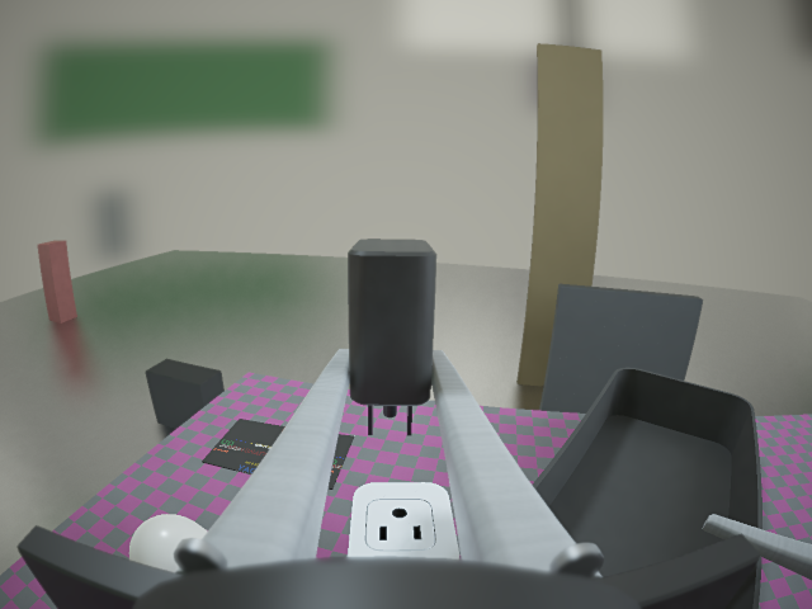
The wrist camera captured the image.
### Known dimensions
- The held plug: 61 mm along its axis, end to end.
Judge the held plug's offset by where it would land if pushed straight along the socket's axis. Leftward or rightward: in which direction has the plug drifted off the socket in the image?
Leftward
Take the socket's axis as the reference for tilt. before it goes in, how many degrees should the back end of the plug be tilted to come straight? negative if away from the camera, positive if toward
+2°
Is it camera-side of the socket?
No.
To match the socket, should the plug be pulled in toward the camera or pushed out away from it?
Pulled in
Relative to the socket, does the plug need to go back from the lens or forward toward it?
Forward toward the lens, 7.6 mm.
